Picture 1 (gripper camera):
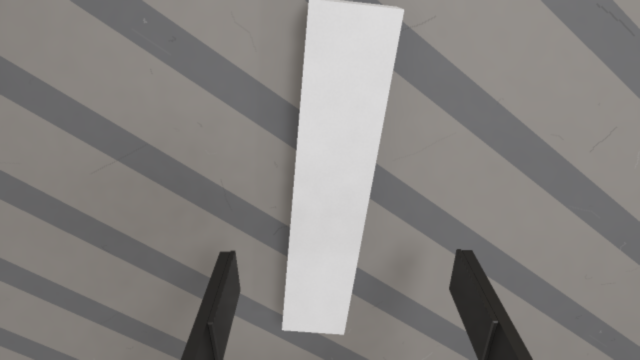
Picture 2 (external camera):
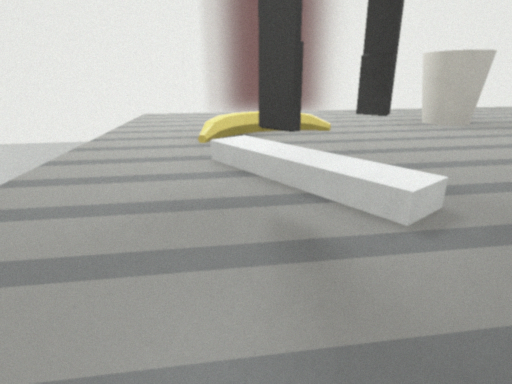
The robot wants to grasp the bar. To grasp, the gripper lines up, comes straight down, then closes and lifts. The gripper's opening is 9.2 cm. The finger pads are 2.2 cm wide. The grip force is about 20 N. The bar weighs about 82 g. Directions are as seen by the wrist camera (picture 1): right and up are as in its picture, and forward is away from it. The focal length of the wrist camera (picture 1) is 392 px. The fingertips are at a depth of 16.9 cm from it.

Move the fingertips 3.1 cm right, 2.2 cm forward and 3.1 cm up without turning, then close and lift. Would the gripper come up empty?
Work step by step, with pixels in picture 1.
Open fingertips: [310, 195] and [499, 194]
Their height above the table: 0.4 cm
Way in: a finger hits the bar at [306, 226].
Answer: Yes

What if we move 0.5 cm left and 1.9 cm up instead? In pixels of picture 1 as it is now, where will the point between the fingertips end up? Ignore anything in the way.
[333, 226]

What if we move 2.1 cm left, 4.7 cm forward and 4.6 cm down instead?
[301, 333]

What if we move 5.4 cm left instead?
[220, 269]
